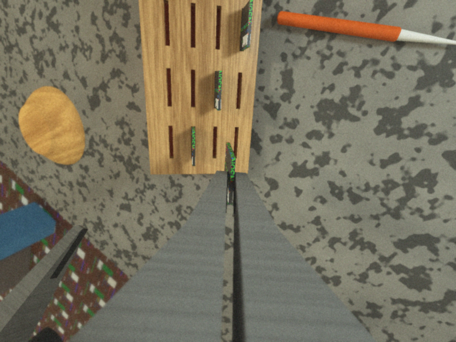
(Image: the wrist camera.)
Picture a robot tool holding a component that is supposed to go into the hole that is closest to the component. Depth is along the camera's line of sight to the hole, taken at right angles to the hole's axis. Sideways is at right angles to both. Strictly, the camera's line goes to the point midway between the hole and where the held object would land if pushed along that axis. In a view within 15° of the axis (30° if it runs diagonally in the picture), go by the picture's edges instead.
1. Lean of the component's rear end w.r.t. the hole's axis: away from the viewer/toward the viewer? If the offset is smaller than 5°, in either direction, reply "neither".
neither
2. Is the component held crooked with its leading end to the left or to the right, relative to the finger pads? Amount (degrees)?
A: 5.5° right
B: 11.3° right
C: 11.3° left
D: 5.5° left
D
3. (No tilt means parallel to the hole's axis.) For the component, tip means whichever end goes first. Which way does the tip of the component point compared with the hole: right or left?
Right
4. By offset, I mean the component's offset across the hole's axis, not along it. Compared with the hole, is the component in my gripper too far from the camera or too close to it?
It's too far from the camera.
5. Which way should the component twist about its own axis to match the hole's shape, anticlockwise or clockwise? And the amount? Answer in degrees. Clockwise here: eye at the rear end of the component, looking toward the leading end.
1.1° anticlockwise
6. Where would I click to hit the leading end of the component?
[226, 161]
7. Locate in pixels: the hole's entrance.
[214, 142]
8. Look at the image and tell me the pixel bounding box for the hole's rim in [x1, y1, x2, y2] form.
[212, 126, 217, 158]
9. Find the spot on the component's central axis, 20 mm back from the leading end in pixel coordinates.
[229, 173]
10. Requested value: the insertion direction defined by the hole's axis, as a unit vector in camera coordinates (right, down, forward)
[-0.15, -0.35, 0.92]
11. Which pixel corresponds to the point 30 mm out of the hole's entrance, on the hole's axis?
[219, 154]
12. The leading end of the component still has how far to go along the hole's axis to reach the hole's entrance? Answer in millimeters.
Hard to tell at this size: roughly 28 to 48 mm. A closer look would help.
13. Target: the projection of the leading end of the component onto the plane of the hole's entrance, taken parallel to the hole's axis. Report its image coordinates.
[218, 144]
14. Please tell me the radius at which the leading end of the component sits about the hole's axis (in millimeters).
3.0
